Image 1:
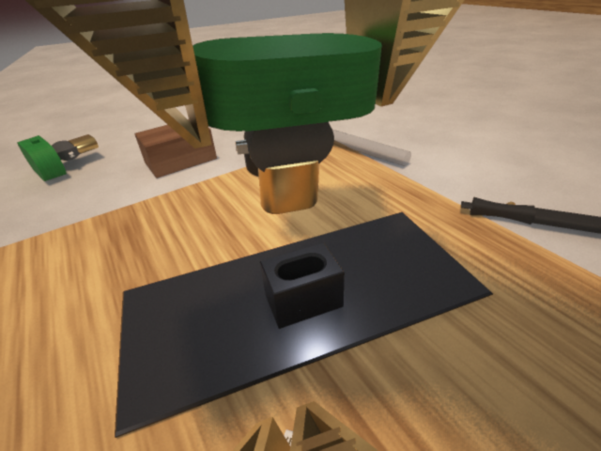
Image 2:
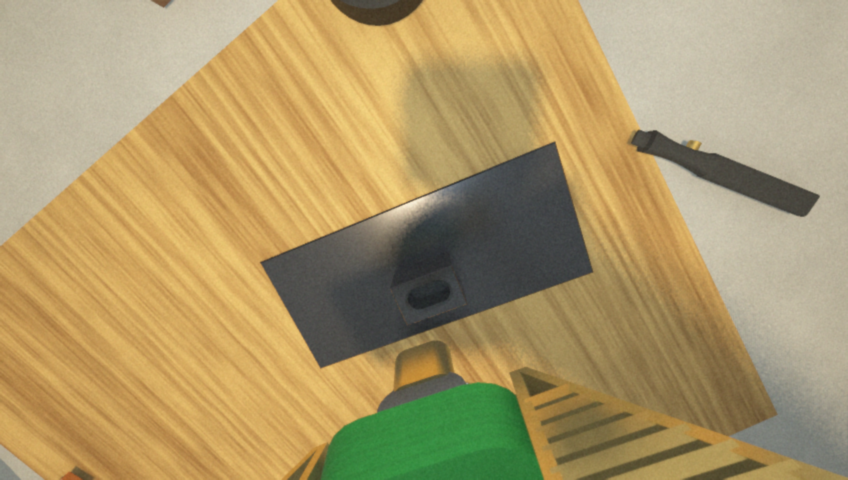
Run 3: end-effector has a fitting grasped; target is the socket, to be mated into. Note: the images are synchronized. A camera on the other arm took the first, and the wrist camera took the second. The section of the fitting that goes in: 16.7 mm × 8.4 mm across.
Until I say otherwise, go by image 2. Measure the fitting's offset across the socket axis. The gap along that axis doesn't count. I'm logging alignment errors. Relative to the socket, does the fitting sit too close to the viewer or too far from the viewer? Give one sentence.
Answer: It sits too far from the viewer.
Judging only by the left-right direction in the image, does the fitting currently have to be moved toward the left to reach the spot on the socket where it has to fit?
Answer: No
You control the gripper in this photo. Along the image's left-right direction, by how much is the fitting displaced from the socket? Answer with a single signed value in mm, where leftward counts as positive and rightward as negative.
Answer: +1 mm
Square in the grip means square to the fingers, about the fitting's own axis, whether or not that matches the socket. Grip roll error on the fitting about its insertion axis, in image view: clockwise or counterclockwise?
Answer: clockwise
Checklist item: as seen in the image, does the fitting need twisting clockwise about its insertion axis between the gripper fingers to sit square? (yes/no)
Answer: No
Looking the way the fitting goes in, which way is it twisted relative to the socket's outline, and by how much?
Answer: Clockwise, 2.9°
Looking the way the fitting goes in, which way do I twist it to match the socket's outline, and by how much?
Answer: Counterclockwise, 2.9°
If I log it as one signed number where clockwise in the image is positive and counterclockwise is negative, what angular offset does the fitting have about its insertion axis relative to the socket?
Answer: 2.9°
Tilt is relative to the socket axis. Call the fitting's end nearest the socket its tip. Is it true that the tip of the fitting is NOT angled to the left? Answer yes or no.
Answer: no
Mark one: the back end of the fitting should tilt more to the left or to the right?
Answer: left
